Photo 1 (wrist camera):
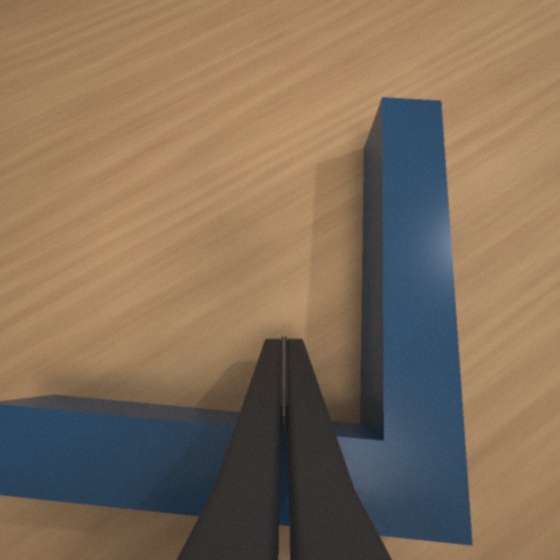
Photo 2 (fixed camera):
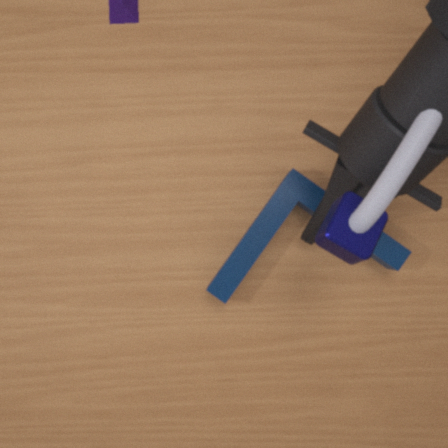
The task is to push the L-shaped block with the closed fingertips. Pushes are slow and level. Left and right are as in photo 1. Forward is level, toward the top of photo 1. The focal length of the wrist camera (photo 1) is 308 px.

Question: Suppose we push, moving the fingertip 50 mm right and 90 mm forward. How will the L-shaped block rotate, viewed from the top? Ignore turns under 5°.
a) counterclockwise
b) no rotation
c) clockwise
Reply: c

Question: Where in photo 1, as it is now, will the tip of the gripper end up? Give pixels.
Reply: (400, 133)

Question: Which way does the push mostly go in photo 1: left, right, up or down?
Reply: up

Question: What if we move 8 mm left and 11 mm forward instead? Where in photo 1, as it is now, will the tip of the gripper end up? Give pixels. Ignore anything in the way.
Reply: (263, 318)
